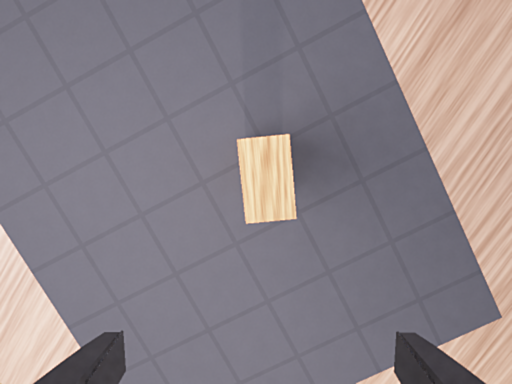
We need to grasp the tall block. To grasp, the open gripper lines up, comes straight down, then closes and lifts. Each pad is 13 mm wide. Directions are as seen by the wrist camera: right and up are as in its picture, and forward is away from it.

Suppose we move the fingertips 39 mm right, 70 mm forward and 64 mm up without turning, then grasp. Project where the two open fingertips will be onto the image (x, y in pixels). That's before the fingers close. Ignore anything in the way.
(253, 161) and (415, 161)

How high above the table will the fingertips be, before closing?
48 mm

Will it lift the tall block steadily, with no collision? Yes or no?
No

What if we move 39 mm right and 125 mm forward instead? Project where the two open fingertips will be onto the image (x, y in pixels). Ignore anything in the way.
(254, 264) and (378, 265)

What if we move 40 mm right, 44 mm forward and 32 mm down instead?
(255, 379) and (447, 379)

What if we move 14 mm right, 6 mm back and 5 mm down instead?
(166, 379) and (454, 380)

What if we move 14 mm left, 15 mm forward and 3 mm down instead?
(100, 340) and (337, 340)

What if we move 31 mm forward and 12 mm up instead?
(154, 284) and (362, 284)

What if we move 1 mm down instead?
(124, 352) and (394, 353)

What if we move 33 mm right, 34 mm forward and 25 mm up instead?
(238, 249) and (443, 249)
